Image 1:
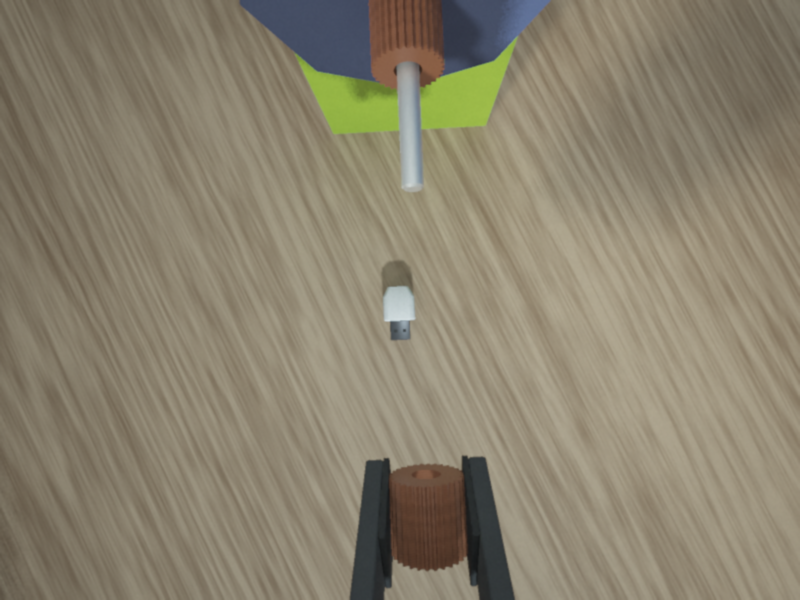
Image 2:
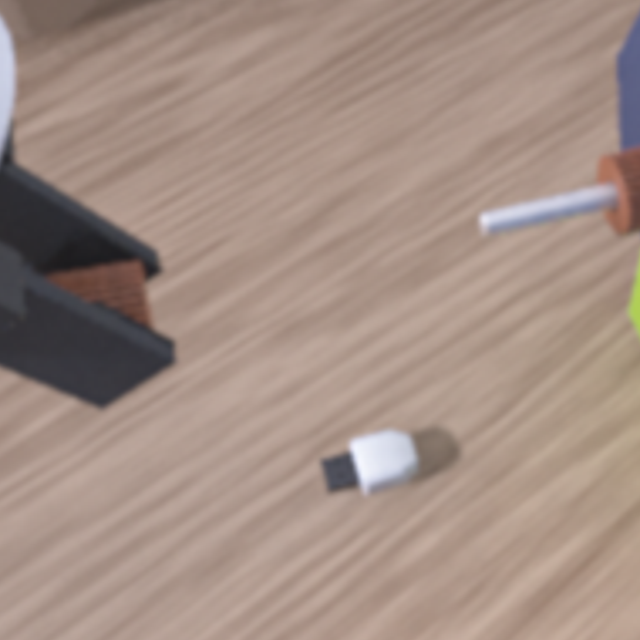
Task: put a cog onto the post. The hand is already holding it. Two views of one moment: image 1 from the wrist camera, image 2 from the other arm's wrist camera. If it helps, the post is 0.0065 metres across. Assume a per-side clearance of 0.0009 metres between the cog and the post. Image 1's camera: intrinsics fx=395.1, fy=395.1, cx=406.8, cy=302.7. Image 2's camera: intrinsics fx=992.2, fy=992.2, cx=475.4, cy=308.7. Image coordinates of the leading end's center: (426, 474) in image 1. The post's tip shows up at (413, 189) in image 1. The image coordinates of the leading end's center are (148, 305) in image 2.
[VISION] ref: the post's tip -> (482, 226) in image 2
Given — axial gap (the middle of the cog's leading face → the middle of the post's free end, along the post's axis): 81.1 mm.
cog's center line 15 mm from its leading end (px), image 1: (428, 530)
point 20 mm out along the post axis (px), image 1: (415, 258)
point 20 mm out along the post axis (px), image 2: (403, 245)
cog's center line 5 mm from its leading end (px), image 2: (126, 309)
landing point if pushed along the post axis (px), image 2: (482, 226)
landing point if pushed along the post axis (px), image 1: (414, 188)
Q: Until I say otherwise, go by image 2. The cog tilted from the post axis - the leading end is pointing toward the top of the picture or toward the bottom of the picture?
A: down
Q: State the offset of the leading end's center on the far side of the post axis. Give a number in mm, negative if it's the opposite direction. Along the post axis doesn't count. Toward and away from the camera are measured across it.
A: -0.4
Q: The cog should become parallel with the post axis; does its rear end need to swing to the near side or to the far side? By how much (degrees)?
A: 4° to the far side
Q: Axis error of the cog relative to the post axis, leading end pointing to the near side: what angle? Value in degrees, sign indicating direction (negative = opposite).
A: -4
